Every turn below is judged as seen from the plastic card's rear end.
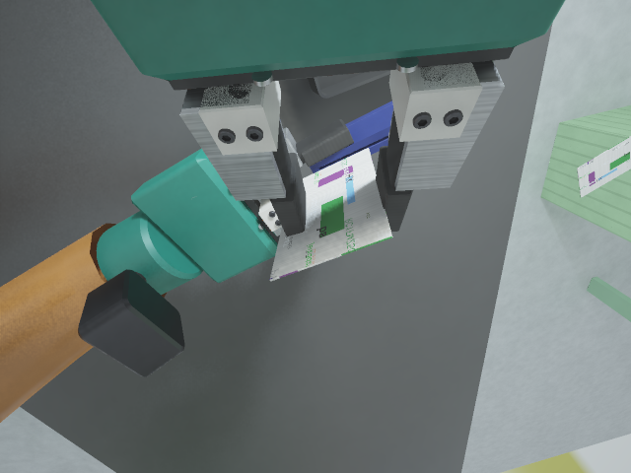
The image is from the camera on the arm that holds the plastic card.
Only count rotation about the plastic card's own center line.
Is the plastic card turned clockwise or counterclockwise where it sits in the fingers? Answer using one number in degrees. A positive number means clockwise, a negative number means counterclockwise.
-23
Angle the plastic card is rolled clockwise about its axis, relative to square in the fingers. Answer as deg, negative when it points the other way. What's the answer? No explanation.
-23
